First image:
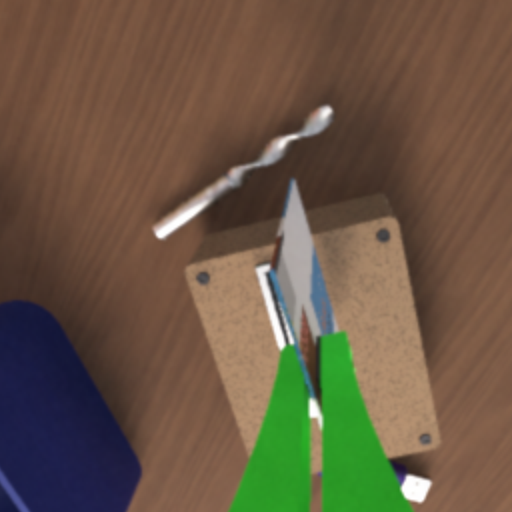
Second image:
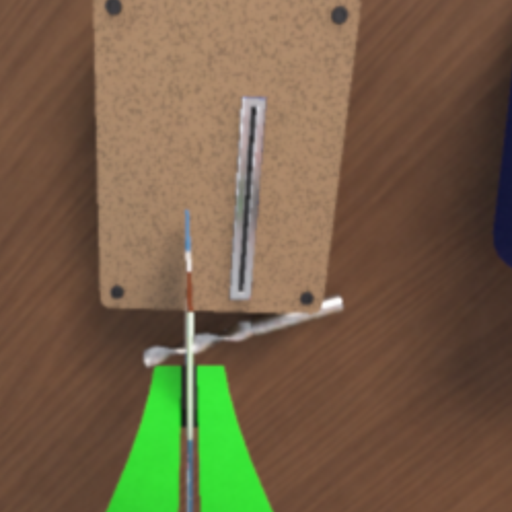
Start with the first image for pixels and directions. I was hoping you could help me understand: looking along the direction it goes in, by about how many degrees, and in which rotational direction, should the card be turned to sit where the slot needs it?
2° clockwise
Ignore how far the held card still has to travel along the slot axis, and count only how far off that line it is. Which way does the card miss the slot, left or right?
right
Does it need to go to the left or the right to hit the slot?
left
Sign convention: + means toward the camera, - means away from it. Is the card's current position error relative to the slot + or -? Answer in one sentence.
The error is +.
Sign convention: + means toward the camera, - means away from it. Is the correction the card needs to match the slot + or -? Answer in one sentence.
The correction is -.
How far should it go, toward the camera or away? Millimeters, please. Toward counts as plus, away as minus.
-32.0 mm
